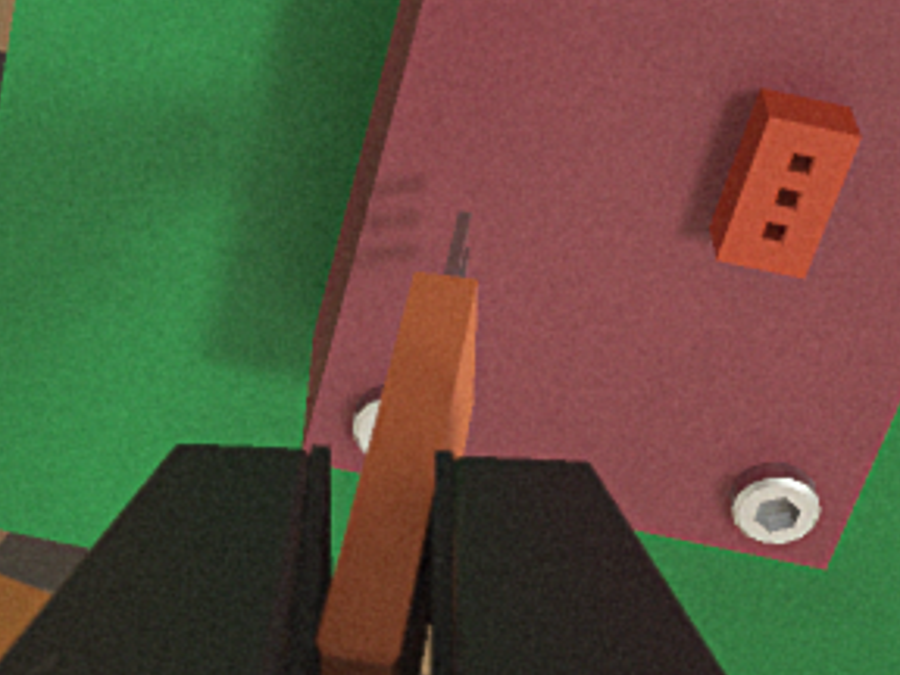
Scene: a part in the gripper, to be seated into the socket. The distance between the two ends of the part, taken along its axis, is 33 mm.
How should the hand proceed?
Swing the part's tail end 8 degrees to the right and 2 degrees further from the camera, pivoting on its tip. Turn it 12 degrees clockwise, as seen from its tail end. Move the part 19.6 mm to the right. Then guide it straight in.
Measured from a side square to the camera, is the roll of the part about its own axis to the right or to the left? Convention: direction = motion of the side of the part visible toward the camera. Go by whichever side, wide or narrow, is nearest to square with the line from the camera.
Left
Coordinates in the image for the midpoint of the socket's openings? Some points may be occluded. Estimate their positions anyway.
(787, 199)
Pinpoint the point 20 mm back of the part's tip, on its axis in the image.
(408, 496)
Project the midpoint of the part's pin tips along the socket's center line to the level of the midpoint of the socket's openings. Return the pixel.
(463, 238)
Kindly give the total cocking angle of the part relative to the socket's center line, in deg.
8
